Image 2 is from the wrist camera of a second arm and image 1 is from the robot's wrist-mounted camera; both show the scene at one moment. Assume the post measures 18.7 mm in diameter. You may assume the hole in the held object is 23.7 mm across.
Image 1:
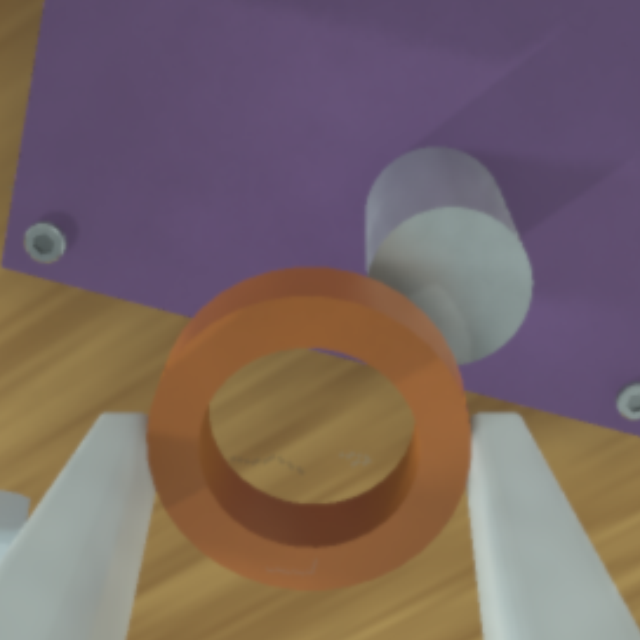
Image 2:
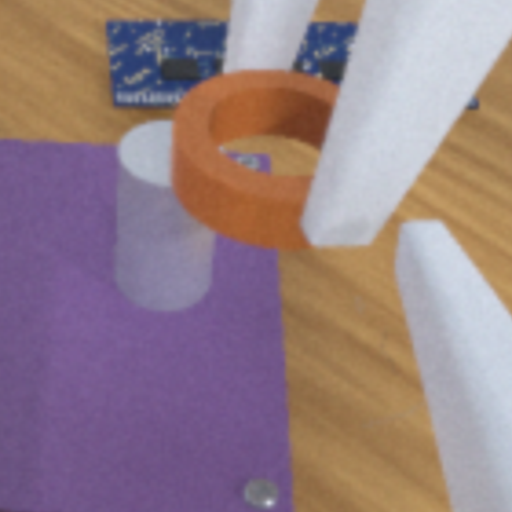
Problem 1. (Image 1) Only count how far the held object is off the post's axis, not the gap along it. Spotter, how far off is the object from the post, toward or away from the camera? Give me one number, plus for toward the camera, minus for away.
-12.4 mm

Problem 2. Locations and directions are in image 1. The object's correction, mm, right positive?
16.2 mm

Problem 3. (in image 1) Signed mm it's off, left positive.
16.2 mm
